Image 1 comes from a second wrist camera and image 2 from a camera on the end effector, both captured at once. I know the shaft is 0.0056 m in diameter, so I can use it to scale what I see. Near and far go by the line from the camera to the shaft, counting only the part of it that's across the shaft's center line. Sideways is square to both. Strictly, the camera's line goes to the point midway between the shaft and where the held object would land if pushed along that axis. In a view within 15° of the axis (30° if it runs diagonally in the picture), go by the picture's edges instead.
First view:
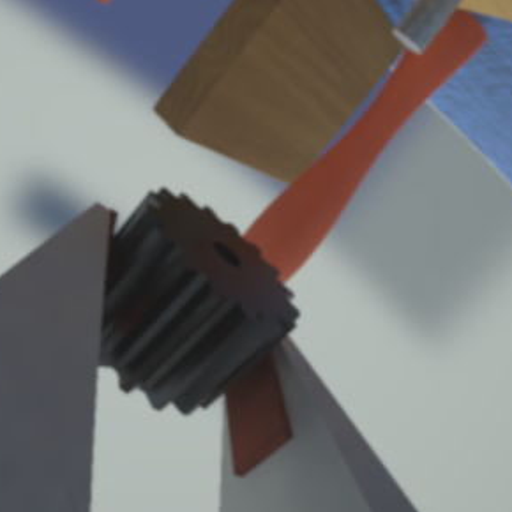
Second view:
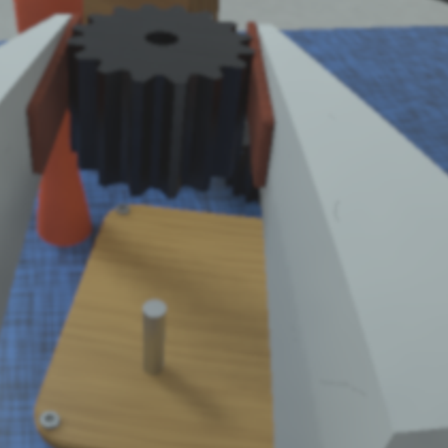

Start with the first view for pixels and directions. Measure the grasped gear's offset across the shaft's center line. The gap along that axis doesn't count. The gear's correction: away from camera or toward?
Toward the camera.

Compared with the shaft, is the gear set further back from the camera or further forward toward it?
Further back

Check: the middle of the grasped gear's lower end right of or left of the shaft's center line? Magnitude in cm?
0.1 cm left
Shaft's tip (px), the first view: (407, 42)
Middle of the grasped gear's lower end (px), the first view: (227, 254)
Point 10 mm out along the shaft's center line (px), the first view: (367, 92)
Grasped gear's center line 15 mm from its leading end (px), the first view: (173, 312)
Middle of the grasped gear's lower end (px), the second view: (155, 144)
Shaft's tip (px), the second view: (154, 308)
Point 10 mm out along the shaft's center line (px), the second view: (155, 280)
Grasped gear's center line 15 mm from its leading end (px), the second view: (159, 78)
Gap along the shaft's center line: 4.5 cm
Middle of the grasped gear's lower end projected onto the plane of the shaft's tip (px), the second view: (152, 297)
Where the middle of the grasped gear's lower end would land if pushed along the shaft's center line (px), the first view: (400, 42)
